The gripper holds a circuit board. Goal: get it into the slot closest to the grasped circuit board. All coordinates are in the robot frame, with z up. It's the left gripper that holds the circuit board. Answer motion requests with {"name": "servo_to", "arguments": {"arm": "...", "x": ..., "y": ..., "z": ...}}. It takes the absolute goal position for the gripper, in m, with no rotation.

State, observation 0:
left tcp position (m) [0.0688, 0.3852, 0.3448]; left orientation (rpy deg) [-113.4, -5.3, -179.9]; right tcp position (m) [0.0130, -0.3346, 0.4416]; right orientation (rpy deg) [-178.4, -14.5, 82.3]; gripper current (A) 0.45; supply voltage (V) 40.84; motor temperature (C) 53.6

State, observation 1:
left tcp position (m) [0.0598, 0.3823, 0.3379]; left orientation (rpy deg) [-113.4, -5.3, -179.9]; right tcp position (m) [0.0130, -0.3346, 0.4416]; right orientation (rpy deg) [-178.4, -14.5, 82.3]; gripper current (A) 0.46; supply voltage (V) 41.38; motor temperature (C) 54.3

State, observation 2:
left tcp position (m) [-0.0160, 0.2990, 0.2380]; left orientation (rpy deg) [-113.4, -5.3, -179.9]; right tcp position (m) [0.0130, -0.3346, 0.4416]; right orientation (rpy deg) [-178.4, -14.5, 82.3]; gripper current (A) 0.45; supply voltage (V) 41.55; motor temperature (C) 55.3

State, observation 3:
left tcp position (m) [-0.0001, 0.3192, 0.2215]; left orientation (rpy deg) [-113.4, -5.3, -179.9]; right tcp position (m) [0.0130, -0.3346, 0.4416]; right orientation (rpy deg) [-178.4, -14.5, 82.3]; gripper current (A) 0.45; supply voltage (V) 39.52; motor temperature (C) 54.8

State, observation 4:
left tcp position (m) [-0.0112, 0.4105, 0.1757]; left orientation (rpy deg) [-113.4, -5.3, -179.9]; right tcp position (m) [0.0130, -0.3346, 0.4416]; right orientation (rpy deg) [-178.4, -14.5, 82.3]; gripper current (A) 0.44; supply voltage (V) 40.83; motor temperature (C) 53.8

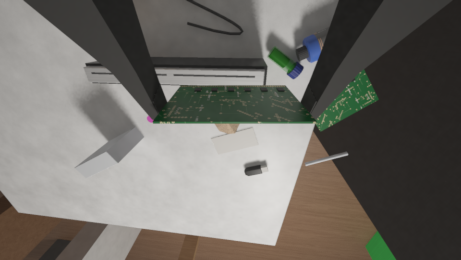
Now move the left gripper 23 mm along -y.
{"name": "servo_to", "arguments": {"arm": "left", "x": -0.0112, "y": 0.3875, "z": 0.1757}}
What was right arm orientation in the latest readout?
[-178.4, -14.5, 82.3]
